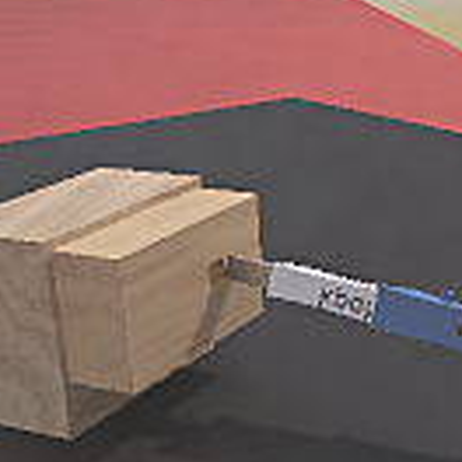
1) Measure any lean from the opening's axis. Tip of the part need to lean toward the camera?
Yes
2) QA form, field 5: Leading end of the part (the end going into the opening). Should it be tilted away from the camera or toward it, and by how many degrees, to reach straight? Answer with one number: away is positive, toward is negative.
-3°
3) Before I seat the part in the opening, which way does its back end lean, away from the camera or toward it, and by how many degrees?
Toward the camera, by 3 degrees.
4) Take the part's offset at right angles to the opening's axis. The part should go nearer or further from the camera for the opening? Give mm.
Nearer, 5.8 mm.
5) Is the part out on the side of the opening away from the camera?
Yes
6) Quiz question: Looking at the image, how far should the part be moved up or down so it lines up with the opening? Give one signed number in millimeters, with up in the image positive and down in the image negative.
-2.4 mm
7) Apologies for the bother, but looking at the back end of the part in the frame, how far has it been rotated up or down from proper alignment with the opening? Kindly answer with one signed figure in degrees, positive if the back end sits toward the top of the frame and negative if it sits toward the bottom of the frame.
-6°
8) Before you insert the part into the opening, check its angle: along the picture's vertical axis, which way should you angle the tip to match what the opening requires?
Down
